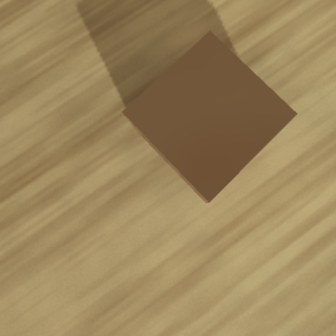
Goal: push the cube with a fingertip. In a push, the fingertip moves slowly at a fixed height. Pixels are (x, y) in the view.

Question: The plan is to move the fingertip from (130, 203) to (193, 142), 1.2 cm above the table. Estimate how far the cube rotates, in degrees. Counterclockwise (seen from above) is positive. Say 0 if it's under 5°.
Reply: 0
